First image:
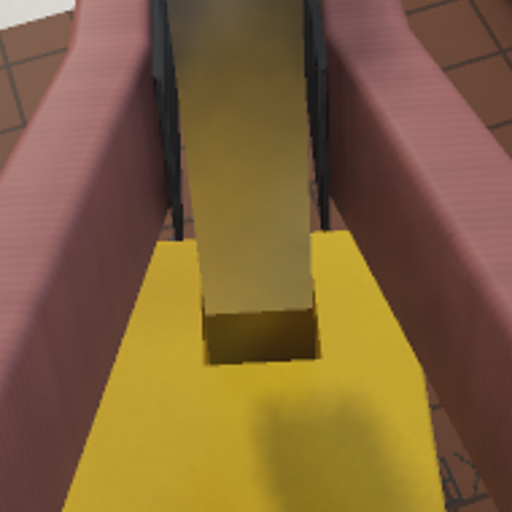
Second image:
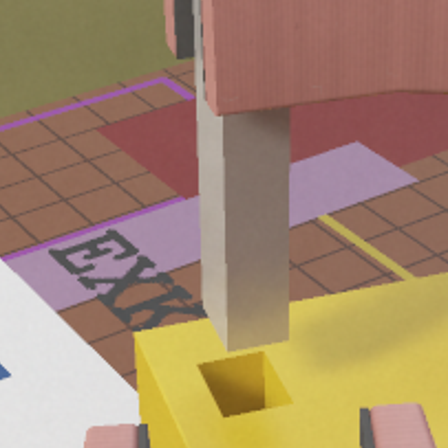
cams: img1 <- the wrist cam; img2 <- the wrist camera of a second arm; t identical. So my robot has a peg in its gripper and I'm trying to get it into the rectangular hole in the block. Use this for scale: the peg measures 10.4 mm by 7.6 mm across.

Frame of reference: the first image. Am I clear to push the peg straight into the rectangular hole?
Yes. It's lined up and straight, so slide it straight in.
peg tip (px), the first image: [256, 276]
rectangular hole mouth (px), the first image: [259, 321]
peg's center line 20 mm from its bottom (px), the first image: [246, 157]
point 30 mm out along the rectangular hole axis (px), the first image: [246, 146]
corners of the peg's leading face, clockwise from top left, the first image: [201, 245], [305, 239], [313, 308], [205, 314]
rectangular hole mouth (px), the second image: [244, 383]
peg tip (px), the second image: [244, 323]
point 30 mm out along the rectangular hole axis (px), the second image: [239, 170]
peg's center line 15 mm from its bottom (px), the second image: [243, 216]
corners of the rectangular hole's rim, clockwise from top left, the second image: [196, 364], [263, 350], [294, 403], [223, 417]
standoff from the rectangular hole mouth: 9.0 mm
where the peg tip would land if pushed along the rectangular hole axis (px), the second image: [246, 383]
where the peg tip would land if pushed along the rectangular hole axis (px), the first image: [259, 323]
